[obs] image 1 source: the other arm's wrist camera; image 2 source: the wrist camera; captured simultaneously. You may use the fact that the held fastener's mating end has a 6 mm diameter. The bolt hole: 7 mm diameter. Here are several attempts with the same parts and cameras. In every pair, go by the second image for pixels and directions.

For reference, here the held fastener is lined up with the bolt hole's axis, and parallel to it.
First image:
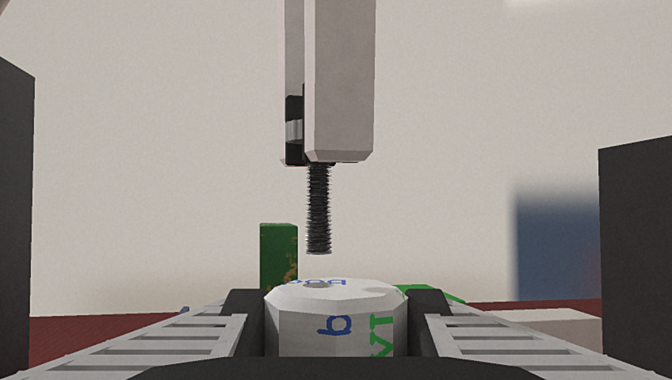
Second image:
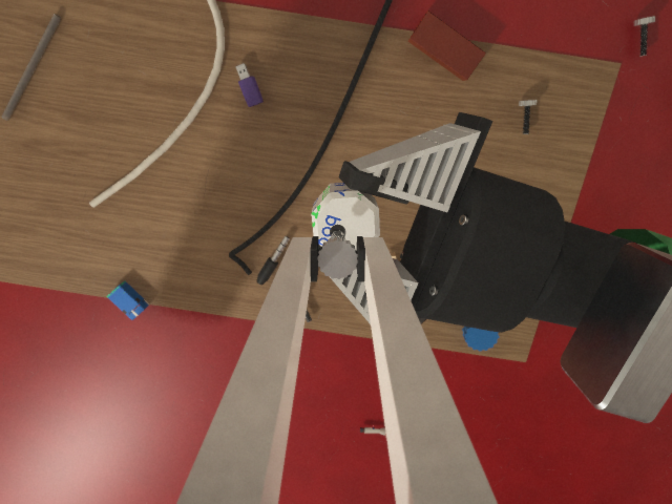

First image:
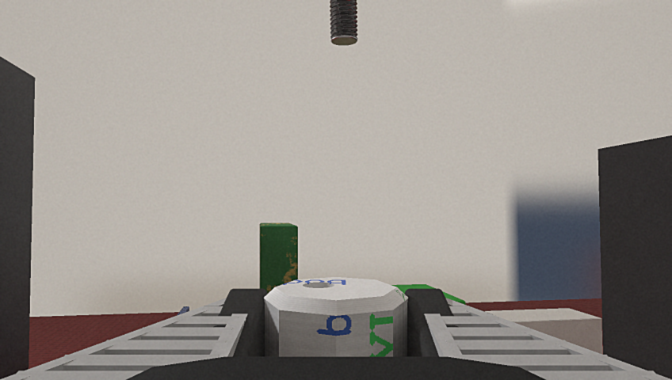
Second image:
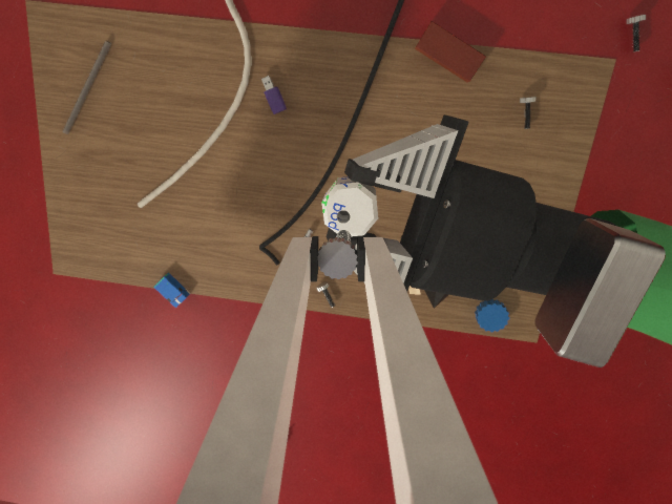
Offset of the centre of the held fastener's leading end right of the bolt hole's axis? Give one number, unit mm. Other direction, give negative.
2.7

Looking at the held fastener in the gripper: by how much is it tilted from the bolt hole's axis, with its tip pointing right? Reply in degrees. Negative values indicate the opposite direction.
2

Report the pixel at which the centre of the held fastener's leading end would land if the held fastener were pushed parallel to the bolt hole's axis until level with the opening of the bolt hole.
(348, 207)
